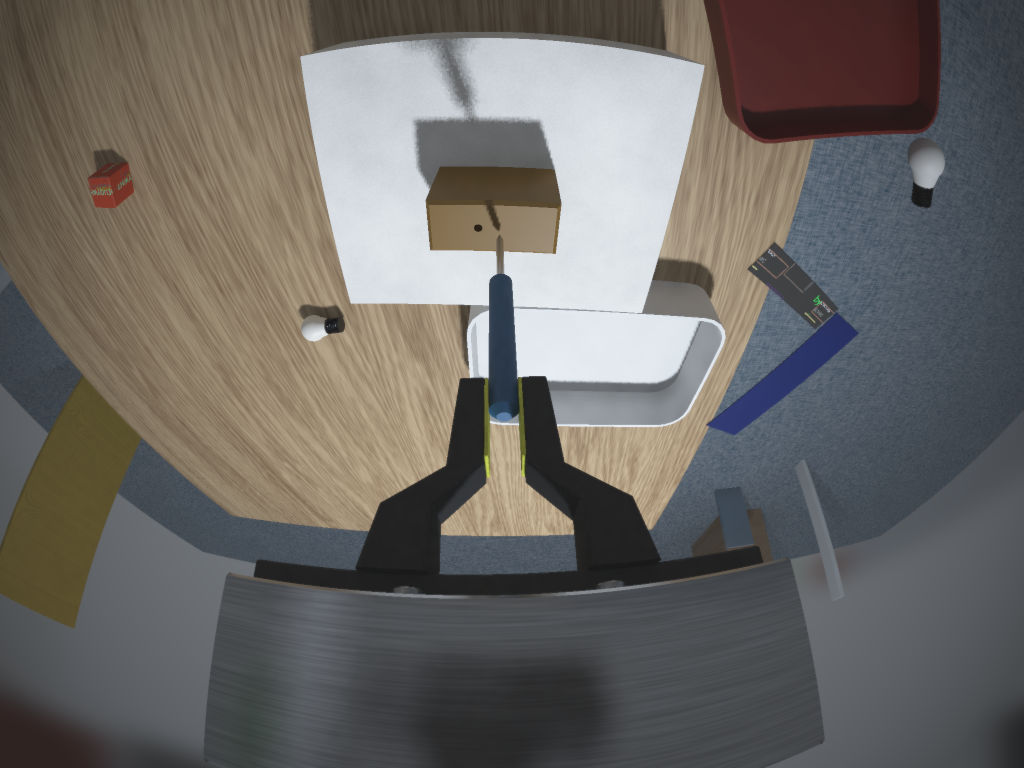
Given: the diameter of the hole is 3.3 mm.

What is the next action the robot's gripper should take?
Tilt the gripped probe's tail end 3° to the left, pivoting on its tip. Shift the gripped probe 8.3 mm to the left and 1.1 mm toward the viewer. Then push it straight in.
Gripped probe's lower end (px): [499, 235]
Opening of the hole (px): [478, 228]
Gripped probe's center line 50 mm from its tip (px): [501, 322]
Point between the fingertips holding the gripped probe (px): [503, 390]
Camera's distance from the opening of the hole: 16.4 cm
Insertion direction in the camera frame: [0.02, -0.76, 0.65]
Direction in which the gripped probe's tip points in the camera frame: [-0.03, -0.76, 0.65]
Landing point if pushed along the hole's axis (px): [499, 233]
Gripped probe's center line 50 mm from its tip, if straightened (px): [493, 322]
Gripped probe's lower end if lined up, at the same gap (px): [477, 230]
